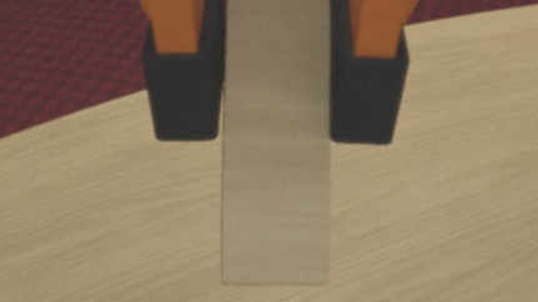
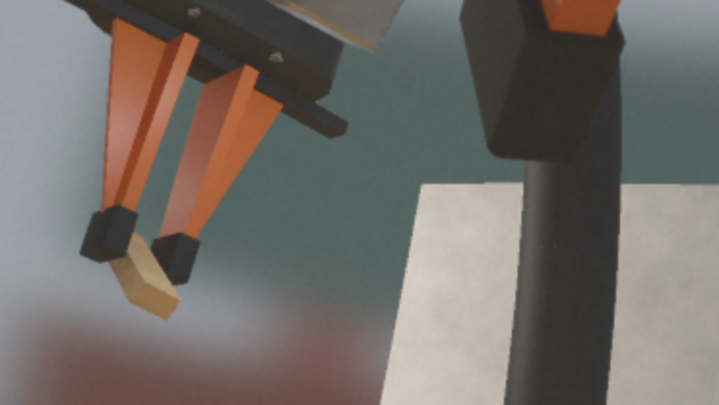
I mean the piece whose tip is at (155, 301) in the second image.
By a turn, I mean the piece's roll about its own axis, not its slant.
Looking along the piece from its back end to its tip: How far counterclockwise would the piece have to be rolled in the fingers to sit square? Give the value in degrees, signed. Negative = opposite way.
-6
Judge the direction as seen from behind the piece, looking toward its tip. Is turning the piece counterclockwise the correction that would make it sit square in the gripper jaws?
no
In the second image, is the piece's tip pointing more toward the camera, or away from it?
toward
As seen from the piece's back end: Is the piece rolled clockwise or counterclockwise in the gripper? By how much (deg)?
6° counterclockwise
